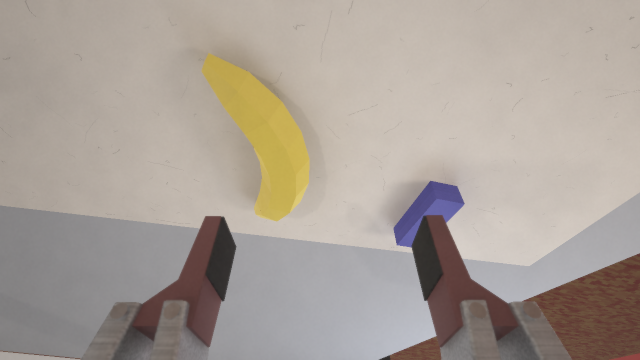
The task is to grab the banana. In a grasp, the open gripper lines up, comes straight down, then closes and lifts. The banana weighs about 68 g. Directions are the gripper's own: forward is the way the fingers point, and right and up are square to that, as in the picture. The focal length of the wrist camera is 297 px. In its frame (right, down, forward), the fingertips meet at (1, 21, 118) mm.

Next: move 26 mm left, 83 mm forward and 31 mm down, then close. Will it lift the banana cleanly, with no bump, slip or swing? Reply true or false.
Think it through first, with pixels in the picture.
Open fingertips: (228, 153) and (339, 152)
Their height above the table: 5 mm
Way in: clear.
The fingers overlap it by 23 mm from their tips.
Width at the pads: 33 mm
Once gripped, the pads press on it about 5° from head-on.
Weight: about 68 g
Center of mass: (273, 159), 7 mm horizontally from the middle of where it's gripped
The pads can hold that.
Answer: true

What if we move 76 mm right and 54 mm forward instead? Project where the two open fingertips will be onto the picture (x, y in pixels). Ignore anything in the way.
(397, 143) and (540, 142)

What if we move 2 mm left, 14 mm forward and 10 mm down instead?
(238, 219) and (401, 218)
